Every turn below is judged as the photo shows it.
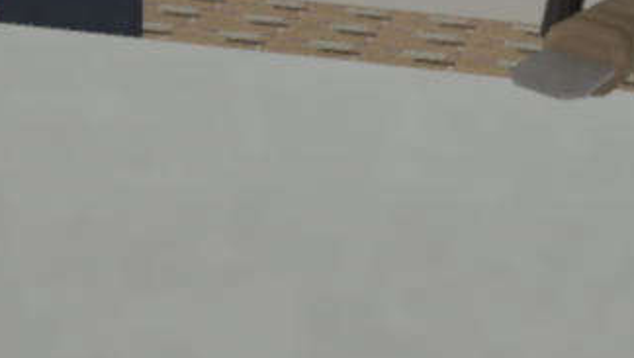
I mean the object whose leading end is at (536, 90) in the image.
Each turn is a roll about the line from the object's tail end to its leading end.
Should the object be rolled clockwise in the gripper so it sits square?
No

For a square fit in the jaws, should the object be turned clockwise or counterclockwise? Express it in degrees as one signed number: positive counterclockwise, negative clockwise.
6

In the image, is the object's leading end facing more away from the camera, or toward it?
Toward
